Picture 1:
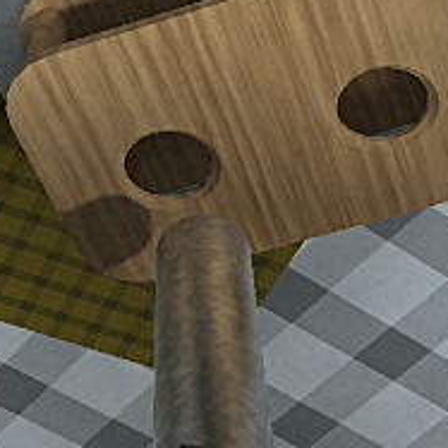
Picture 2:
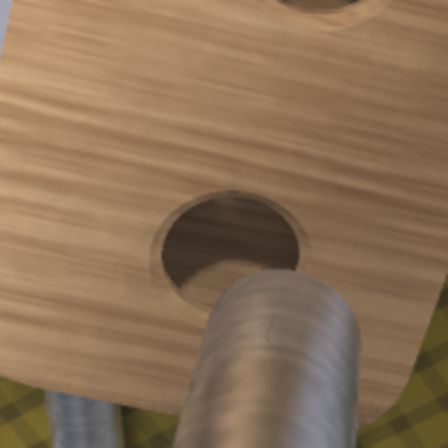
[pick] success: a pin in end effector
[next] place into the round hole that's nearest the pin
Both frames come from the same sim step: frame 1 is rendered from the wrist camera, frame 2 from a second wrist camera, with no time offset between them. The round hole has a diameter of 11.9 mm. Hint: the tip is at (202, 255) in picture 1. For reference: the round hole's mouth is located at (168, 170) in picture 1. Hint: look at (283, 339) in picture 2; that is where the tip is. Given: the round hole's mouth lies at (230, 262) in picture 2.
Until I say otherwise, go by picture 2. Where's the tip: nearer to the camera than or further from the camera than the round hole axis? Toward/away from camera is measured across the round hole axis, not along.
Nearer
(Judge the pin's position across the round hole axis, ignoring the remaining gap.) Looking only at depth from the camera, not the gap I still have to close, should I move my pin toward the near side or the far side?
Toward the far side.
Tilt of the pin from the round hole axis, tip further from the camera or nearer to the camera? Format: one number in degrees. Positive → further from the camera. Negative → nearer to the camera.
5
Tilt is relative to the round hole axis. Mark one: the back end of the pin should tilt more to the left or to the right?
right
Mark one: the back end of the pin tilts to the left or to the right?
left
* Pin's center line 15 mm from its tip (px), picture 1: (207, 342)
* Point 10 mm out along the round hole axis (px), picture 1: (170, 226)
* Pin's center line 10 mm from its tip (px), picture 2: (268, 427)
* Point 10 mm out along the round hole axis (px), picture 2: (232, 339)
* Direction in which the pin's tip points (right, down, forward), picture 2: [0.15, -0.24, 0.96]
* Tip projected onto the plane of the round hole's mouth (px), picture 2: (275, 240)
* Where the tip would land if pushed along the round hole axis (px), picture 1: (197, 181)
